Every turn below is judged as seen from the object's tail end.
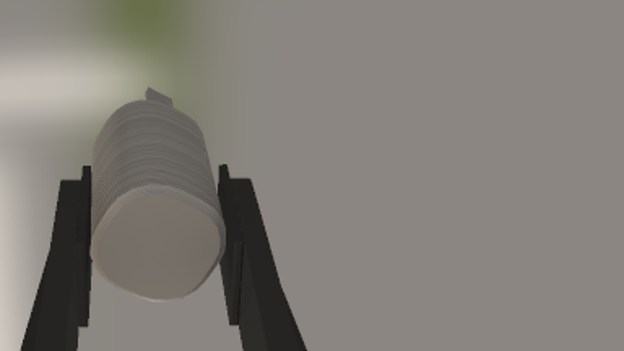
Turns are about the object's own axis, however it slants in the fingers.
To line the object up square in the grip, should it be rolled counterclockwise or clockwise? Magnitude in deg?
counterclockwise, 30°
